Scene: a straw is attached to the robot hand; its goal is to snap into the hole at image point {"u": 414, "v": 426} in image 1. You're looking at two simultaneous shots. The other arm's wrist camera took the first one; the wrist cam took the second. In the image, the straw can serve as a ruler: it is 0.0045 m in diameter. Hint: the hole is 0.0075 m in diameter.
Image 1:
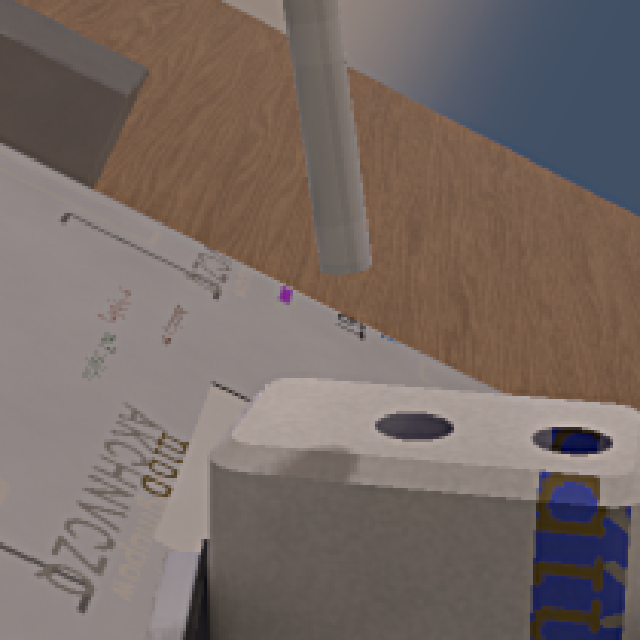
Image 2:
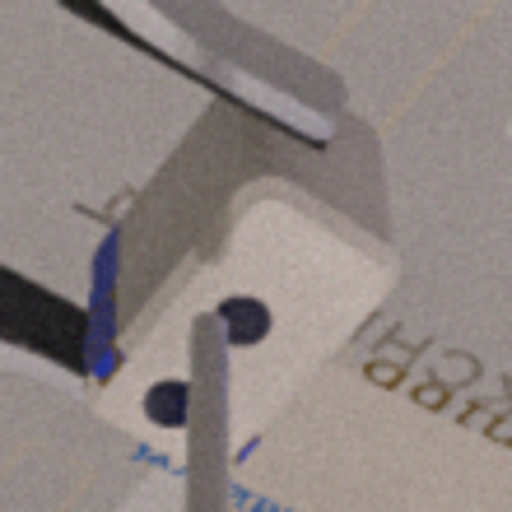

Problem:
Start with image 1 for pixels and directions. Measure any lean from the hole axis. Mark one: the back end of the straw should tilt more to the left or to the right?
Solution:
right
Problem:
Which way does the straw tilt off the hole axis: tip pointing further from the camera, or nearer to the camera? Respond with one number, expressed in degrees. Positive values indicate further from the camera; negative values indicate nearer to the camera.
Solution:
5.0
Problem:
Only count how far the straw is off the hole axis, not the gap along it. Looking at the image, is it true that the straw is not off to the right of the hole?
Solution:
Yes
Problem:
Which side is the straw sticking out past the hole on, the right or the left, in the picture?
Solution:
left
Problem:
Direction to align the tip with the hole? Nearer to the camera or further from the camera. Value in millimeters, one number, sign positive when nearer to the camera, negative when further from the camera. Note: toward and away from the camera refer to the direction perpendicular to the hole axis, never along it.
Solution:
-7.8
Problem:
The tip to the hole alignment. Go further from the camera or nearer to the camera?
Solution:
Further
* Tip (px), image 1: (345, 266)
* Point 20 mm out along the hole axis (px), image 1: (421, 218)
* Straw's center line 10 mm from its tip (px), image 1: (331, 155)
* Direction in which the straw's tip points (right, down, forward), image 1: [0.11, 0.94, 0.34]
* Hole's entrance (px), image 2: (241, 321)
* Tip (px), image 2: (209, 329)
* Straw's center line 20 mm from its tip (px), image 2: (208, 396)
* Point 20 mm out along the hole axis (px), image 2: (245, 409)
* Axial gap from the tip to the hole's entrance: 17.4 mm
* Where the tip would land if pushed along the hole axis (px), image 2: (207, 254)
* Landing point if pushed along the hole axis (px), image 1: (341, 454)
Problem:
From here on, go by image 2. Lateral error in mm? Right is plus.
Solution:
-3.9 mm
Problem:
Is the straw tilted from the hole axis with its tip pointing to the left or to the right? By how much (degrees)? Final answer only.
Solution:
Right, 0.6°
